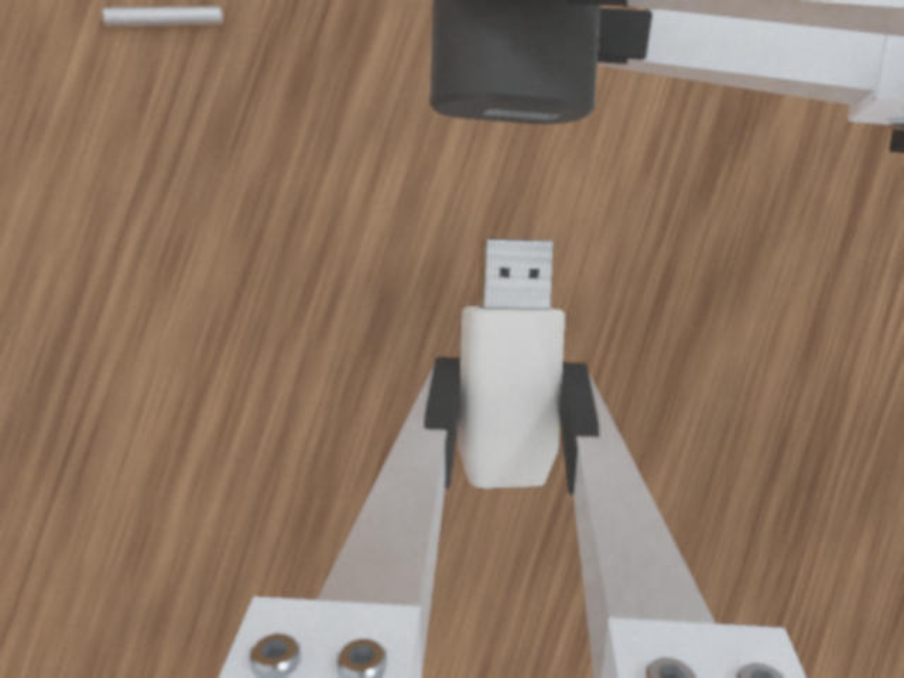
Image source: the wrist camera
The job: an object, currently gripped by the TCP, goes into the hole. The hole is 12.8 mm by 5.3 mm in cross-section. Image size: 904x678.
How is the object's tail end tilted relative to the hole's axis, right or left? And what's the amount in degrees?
0 deg
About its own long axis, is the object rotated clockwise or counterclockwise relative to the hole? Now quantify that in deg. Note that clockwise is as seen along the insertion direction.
0 deg
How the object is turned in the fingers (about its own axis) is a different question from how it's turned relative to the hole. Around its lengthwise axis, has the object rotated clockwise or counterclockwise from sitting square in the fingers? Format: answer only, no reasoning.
Clockwise
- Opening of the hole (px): x=521, y=114
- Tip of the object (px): x=516, y=239
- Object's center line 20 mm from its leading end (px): x=511, y=354
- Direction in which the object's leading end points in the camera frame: [0.03, -0.99, -0.10]
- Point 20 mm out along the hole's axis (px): x=516, y=232
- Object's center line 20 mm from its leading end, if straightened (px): x=511, y=354
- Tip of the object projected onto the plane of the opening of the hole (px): x=522, y=114
